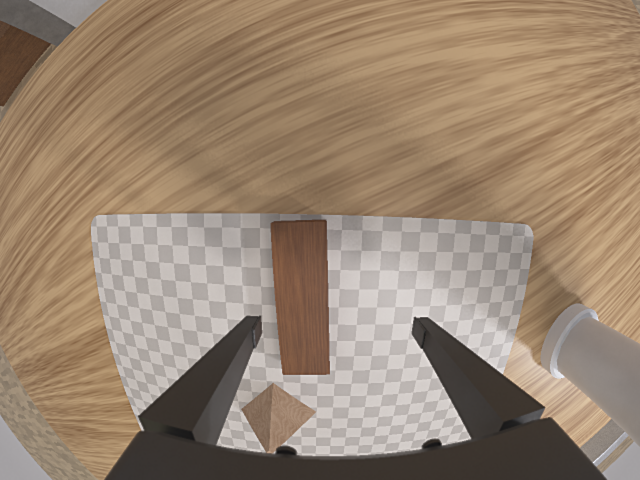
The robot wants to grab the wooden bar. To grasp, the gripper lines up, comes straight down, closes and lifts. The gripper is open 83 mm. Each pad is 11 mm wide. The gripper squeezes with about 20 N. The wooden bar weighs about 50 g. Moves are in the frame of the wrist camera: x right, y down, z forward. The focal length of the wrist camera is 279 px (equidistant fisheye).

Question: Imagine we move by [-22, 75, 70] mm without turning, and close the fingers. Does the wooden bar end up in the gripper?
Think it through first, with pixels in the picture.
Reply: Open fingertips: [257, 380] and [354, 383]
Their height above the table: 12 mm
Way in: clear.
Between the pads: nothing. They close 7 mm to the side of it.
Answer: No.

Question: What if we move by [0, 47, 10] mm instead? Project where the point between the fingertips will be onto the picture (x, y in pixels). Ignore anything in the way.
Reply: [336, 391]

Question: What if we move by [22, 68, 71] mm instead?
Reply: [357, 375]
